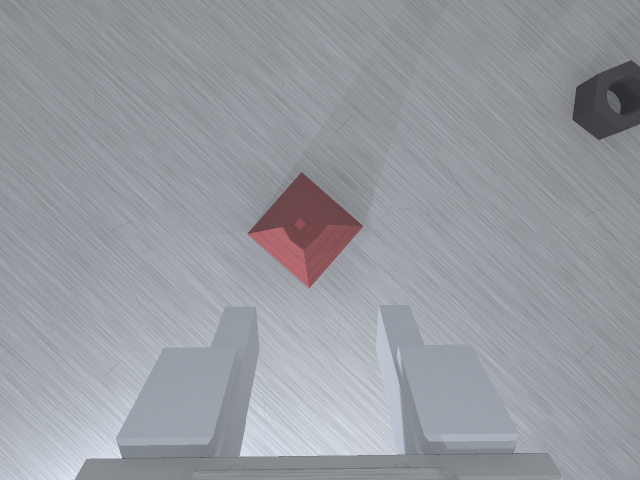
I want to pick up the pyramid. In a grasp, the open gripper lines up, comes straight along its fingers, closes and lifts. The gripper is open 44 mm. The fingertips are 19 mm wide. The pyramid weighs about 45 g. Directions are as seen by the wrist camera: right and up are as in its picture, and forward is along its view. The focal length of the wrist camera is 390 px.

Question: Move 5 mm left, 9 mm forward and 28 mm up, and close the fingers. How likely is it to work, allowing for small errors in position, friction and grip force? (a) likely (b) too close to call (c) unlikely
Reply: b

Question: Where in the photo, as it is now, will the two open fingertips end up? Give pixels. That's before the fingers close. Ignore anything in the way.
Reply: (250, 251) and (362, 250)
